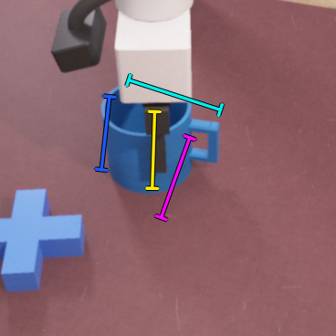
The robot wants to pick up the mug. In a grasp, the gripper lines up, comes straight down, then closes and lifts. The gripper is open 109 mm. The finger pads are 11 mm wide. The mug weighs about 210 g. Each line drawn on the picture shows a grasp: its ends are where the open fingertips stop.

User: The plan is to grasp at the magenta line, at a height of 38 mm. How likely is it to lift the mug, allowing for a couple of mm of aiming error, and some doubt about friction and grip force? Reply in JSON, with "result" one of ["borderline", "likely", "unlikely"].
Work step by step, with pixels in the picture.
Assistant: Open fingertips: (161, 217) and (189, 137)
Way in: a finger hits the mug at (190, 104).
Answer: {"result": "unlikely"}
